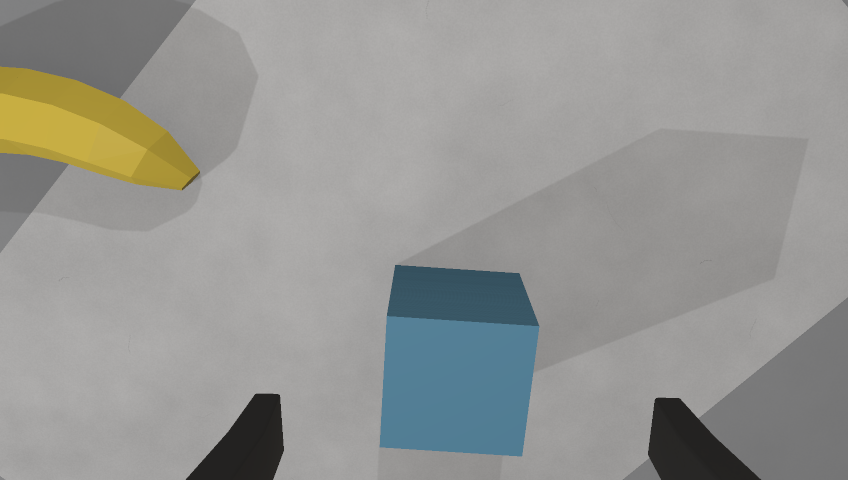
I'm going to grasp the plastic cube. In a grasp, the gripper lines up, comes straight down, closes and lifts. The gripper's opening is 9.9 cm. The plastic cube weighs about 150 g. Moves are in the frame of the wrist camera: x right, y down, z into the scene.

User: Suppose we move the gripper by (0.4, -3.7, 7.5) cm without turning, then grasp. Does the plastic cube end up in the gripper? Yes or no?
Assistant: No
